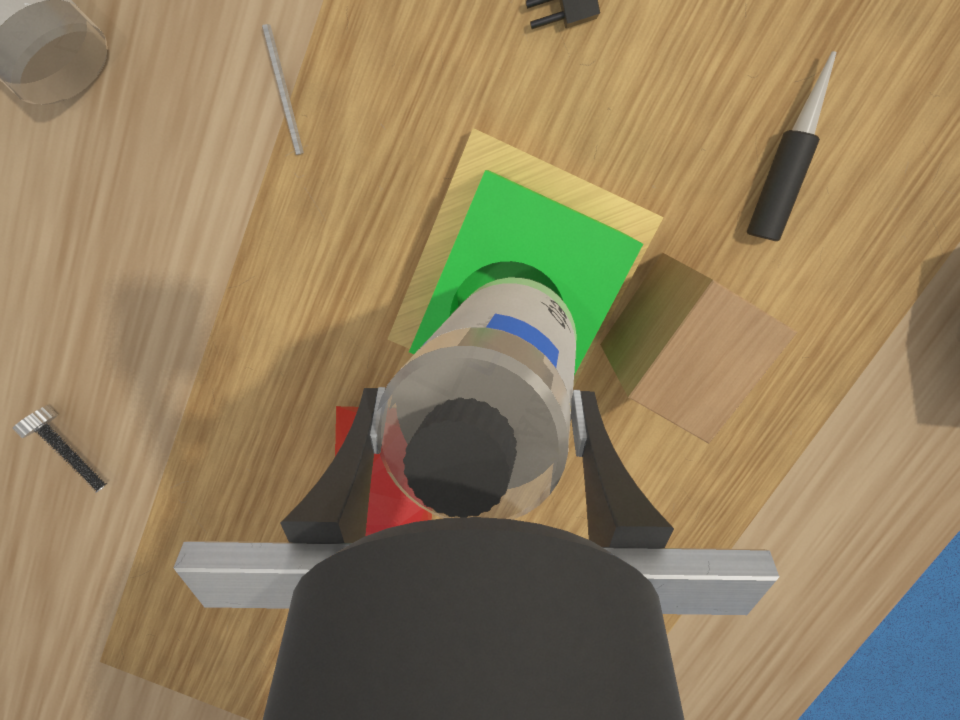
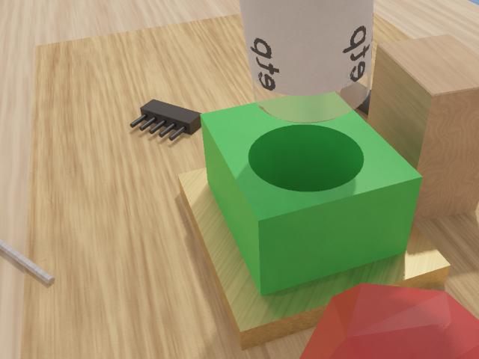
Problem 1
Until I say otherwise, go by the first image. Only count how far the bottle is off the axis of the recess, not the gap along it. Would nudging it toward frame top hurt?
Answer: Yes
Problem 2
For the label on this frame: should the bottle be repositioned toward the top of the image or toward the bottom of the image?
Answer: Bottom
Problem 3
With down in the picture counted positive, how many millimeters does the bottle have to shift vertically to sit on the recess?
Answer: 0.7 mm
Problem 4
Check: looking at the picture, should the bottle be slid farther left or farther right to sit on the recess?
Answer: Farther left
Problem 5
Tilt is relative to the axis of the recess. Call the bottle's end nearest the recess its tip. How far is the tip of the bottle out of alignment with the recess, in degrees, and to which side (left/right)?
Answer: 8 degrees, right
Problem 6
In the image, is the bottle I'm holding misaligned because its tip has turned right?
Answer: Yes
